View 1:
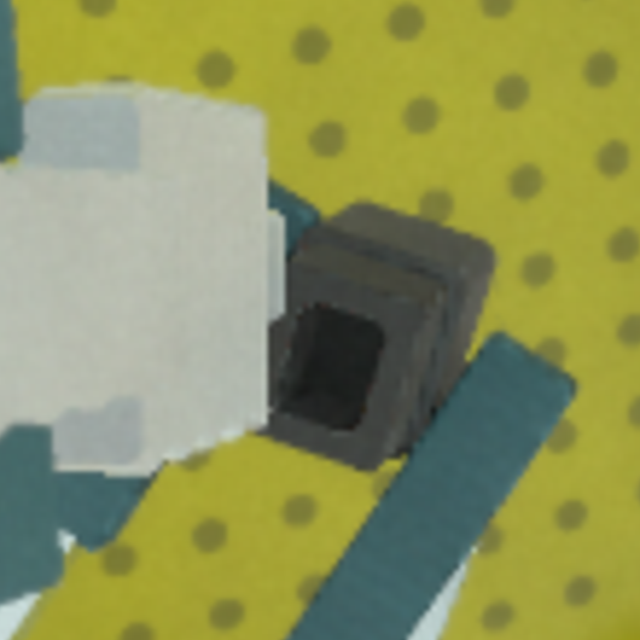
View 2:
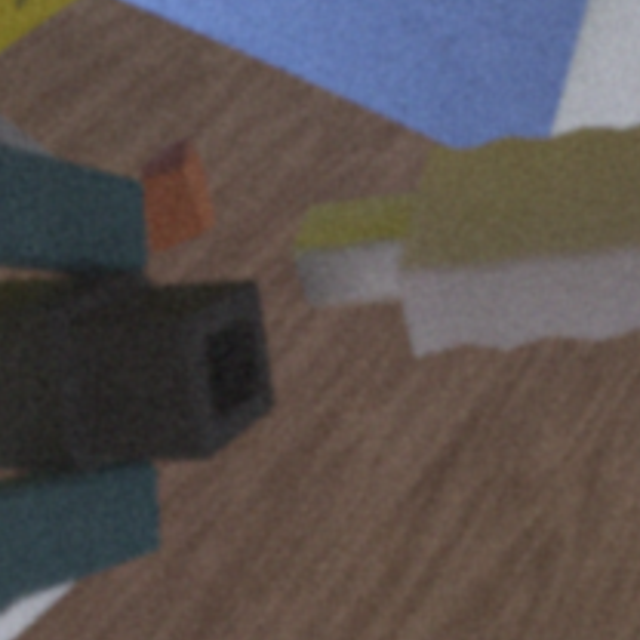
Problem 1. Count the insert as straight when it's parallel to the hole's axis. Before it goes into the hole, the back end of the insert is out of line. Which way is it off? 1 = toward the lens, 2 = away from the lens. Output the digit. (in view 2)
2
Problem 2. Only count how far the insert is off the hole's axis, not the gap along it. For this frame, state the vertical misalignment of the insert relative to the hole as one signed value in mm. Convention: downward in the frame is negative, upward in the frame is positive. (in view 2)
+10 mm
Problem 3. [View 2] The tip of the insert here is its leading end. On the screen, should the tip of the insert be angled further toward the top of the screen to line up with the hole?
Yes
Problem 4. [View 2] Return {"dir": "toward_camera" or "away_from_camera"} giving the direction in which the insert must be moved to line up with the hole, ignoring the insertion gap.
{"dir": "toward_camera"}
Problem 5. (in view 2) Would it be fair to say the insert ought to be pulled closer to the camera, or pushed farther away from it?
pulled
